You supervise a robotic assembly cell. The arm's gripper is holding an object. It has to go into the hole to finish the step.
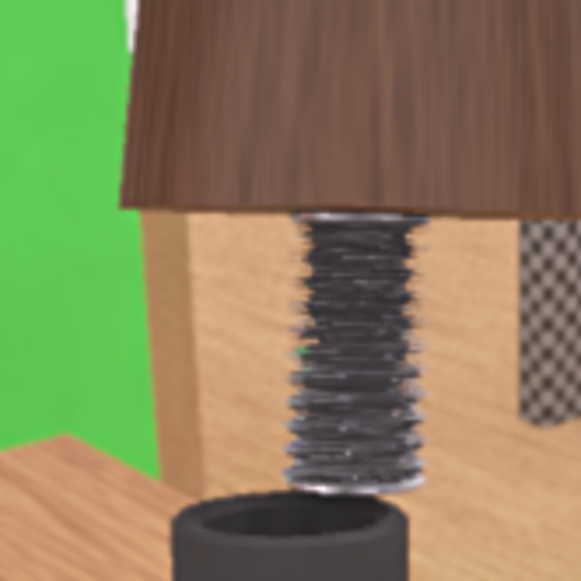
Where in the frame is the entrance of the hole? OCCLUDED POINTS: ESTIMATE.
(289, 513)
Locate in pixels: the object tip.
(354, 486)
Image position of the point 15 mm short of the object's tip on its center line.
(358, 263)
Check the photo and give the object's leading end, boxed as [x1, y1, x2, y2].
[283, 476, 424, 496]
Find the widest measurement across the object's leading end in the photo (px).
142
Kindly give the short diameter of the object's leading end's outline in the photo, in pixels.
20
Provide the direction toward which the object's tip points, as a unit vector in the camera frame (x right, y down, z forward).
[-0.03, 0.99, 0.15]
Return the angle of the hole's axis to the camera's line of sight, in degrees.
77
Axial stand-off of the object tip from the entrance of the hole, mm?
0.7 mm
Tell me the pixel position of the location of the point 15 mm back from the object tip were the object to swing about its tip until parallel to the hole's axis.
(351, 263)
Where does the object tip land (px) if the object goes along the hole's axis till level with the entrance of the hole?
(354, 496)
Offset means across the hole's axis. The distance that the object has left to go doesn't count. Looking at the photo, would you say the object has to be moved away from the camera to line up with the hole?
No
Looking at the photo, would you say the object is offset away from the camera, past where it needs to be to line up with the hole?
Yes
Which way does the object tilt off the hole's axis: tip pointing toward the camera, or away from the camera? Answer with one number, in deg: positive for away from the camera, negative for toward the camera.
-3
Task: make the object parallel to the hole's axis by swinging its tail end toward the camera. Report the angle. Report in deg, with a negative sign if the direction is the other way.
3
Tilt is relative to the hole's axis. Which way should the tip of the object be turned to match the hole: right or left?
Right
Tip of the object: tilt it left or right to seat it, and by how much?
Right by 2°
